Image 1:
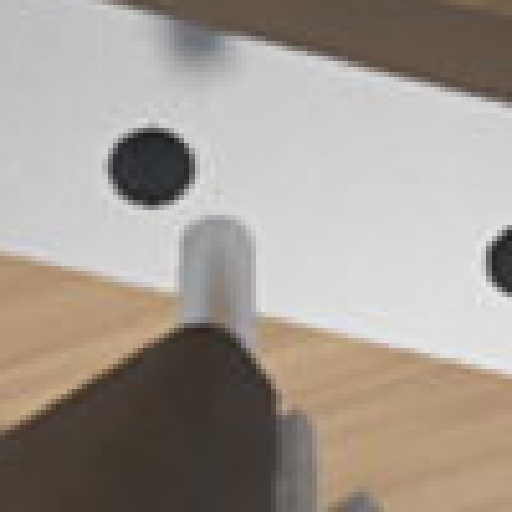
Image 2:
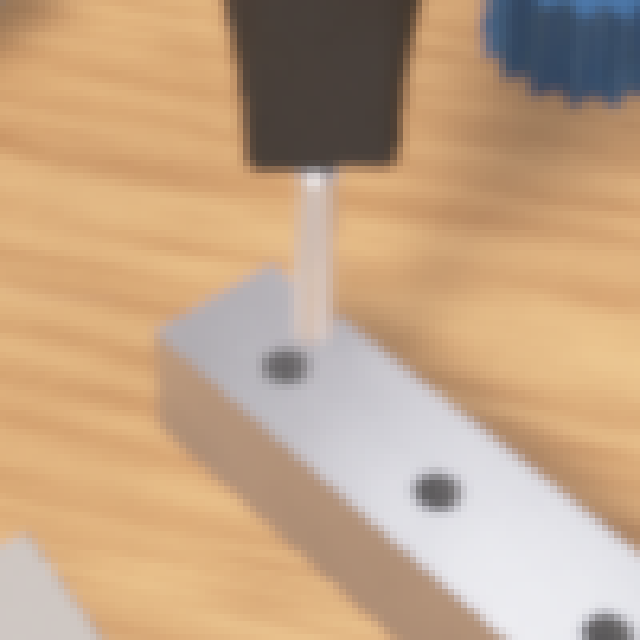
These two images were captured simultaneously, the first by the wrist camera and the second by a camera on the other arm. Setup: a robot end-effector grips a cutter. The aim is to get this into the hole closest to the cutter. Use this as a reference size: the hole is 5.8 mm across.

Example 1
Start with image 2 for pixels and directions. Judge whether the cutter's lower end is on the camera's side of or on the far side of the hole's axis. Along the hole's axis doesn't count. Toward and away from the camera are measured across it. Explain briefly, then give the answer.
Image 2: leading end at (313, 332), hole at (286, 365)
Image 1: leading end at (217, 245), hole at (151, 167)
Let g be the gap along the axis, d the offset away from image 2's camera, and s the offset to the right in image 2
s ≈ 3.0 mm
In image 2 it looks 3.7 mm out along the axis: 0.7 g + 0.71 d - 0.01 s = 3.7
In image 1 it looks 4.4 mm out along the axis: 0.44 g - 0.73 d - 0.53 s = 4.4
Solving: g = 8.5 mm, d = -3.1 mm
Final answer: Camera's side
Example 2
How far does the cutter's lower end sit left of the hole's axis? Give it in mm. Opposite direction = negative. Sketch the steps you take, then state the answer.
Leading end at (313, 332), hole at (286, 365)
Gap along the axis ≈ 8.5 mm
Pushed straight in, it lands at (312, 385)
Its miss has a component of 25.9 px right
Scale that way ≈ 8.68 px/mm
Offset = 25.9 / 8.68 = 3.0 mm
Final answer: -3.0
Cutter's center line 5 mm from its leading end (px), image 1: (216, 283)
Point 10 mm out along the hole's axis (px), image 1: (146, 241)
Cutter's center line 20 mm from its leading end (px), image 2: (317, 196)
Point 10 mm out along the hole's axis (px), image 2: (287, 302)
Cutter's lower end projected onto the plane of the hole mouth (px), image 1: (218, 182)
